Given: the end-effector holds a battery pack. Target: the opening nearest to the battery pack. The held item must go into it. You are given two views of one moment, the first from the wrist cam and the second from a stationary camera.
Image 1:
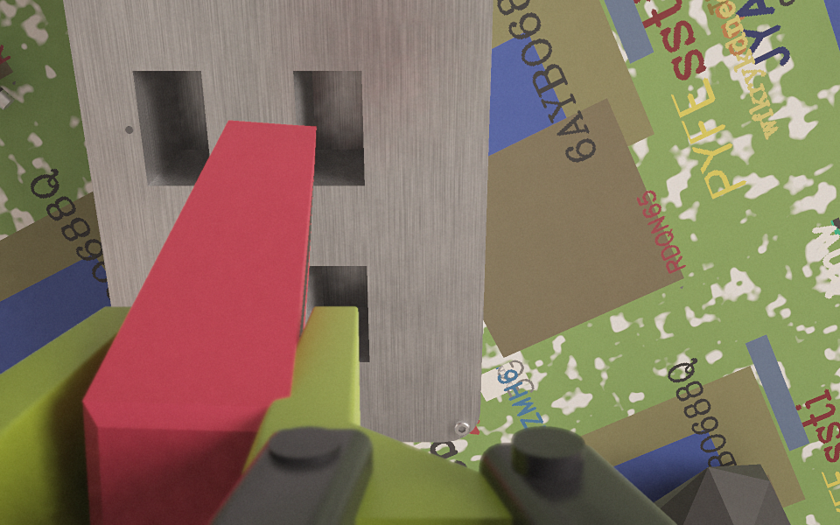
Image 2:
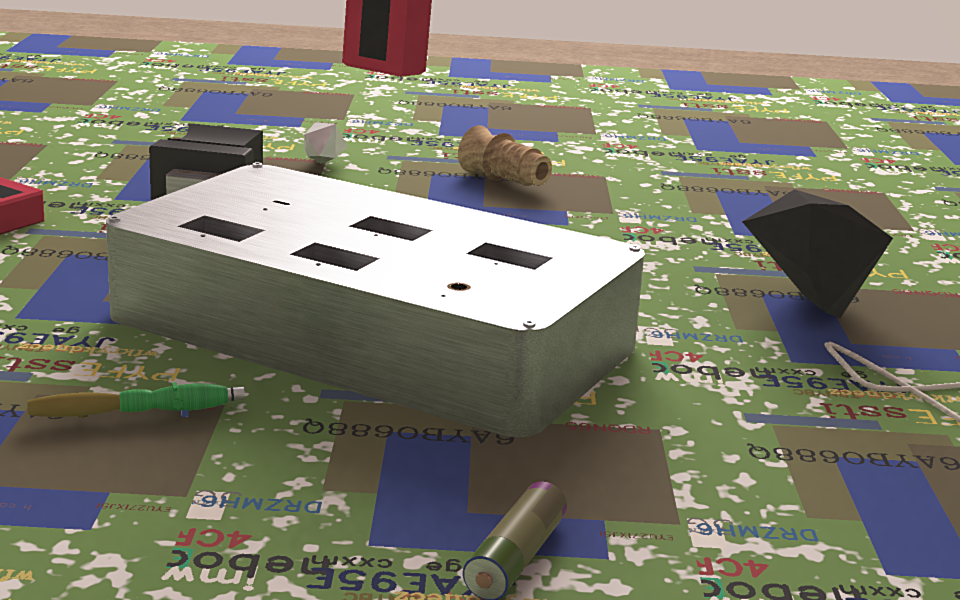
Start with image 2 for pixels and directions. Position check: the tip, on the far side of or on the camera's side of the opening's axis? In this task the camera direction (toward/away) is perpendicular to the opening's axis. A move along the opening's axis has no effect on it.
camera's side
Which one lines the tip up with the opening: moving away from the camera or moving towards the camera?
away
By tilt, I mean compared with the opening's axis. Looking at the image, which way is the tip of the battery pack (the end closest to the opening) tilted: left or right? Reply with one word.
left
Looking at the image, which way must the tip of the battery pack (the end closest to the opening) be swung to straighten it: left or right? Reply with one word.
right
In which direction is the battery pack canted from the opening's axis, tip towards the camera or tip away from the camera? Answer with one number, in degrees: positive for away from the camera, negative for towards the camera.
-5
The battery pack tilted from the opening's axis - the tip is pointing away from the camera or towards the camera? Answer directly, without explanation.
towards
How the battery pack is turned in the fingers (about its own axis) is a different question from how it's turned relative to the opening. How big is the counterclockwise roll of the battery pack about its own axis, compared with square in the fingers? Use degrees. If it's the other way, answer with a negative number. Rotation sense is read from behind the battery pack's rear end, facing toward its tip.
-6
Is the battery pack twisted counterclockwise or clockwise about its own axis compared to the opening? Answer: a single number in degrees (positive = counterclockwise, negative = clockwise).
-6
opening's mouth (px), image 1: (329, 129)
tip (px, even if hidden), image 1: (270, 196)
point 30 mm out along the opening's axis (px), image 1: (316, 161)
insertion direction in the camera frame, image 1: [0.00, -0.38, 0.92]
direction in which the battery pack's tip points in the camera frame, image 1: [-0.09, -0.38, 0.92]
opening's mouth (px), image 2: (391, 228)
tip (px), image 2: (383, 70)
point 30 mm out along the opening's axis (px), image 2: (393, 157)
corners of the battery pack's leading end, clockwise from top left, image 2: (346, 66), (367, 64), (420, 74), (400, 76)
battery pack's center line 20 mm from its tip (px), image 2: (387, 18)
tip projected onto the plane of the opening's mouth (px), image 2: (378, 229)
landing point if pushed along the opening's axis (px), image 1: (312, 118)
